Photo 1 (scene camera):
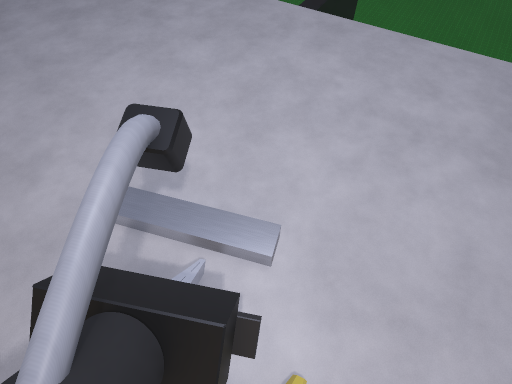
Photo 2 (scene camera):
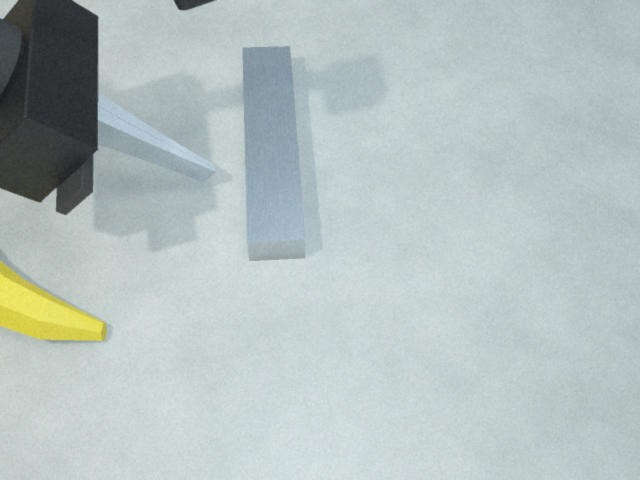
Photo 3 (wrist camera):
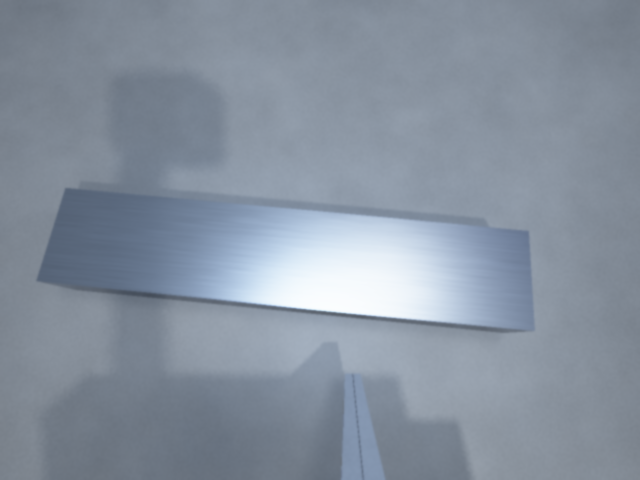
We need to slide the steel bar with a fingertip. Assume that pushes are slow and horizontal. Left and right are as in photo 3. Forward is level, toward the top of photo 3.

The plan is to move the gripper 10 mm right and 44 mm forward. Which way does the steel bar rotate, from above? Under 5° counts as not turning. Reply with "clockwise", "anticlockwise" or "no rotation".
anticlockwise

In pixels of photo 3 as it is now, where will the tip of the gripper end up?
[378, 248]

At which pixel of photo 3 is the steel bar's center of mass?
[289, 262]
